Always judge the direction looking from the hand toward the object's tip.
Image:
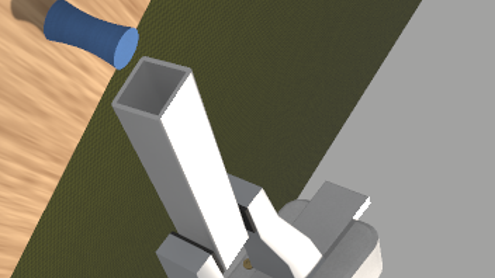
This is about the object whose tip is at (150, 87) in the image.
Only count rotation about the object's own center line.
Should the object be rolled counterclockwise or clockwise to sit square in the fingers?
counterclockwise
